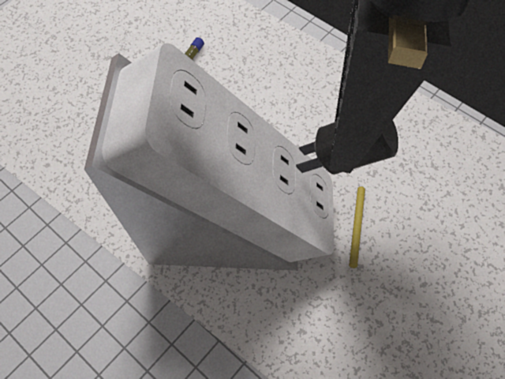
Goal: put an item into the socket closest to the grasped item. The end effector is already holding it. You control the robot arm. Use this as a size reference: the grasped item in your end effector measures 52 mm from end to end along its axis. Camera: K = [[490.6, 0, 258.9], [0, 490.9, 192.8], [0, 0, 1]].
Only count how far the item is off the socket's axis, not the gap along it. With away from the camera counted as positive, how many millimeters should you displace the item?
-4 mm
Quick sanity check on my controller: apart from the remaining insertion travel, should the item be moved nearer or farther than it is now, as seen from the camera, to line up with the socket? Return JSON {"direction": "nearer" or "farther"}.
{"direction": "nearer"}
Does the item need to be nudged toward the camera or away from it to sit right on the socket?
Toward it
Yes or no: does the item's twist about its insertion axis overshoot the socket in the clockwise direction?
Yes
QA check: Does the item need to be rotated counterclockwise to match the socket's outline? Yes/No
Yes
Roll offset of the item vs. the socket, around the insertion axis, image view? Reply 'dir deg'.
cw 11
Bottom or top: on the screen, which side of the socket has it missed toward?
top
